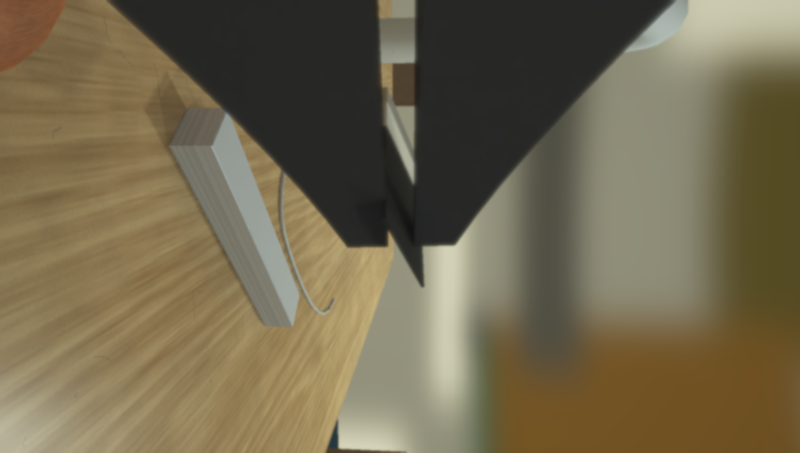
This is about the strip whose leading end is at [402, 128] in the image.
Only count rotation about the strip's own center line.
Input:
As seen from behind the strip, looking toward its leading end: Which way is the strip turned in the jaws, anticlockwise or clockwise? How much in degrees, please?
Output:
anticlockwise, 17°
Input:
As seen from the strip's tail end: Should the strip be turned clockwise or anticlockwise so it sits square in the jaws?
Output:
clockwise
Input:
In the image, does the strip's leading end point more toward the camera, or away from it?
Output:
away
